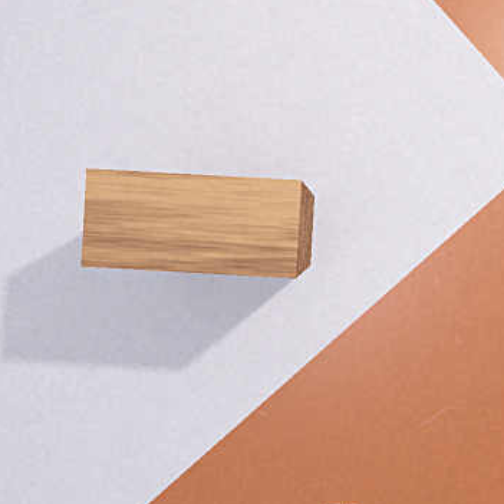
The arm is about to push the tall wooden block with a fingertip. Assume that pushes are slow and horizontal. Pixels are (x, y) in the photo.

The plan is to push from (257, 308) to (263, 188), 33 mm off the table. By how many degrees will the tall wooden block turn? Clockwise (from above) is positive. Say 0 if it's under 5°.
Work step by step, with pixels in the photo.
In the photo, it goes mostly up.
The center of mass is at (217, 225). Projected to the push's height, it's at (224, 225).
The push's line passes right of the center of mass.
Pushing up, right of the center of mass, turns it counterclockwise.
Answer: -43
